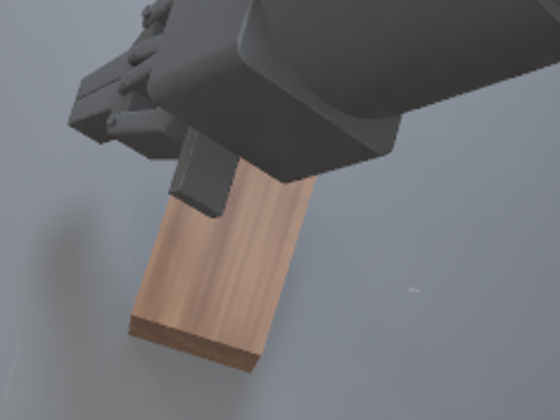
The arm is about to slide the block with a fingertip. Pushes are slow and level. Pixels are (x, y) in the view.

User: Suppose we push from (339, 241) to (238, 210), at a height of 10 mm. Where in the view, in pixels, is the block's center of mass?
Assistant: (221, 254)

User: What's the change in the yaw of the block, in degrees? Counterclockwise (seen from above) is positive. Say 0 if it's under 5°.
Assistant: 27
